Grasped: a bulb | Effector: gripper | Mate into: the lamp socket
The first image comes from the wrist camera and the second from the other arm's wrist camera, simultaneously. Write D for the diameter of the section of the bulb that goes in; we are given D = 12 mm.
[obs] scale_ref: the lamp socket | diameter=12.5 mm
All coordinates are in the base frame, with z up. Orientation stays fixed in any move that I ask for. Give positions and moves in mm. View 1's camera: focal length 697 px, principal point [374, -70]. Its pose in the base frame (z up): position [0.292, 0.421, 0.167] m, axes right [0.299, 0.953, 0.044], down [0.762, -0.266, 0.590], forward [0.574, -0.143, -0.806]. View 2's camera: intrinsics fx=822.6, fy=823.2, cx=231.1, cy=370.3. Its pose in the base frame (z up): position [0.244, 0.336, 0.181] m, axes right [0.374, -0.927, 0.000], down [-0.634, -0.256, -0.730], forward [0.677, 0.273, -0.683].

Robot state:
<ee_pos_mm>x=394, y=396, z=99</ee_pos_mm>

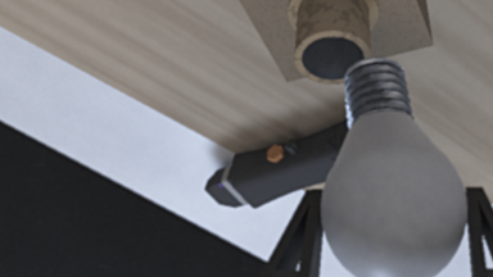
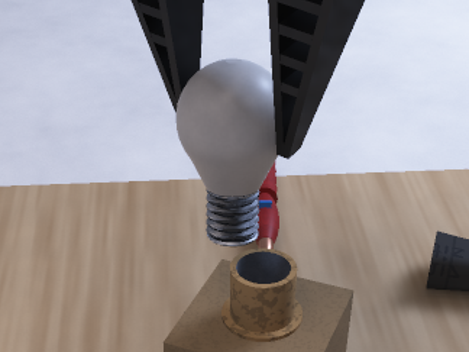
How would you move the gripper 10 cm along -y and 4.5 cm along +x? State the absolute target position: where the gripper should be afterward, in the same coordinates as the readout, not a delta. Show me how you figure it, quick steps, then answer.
Now at x=394, y=396, z=99
Move by x=45, y=-100, z=0
x: 394 + 45 = 439
y: 396 - 100 = 296
z: 99 + 0 = 99
Answer: x=439, y=296, z=99
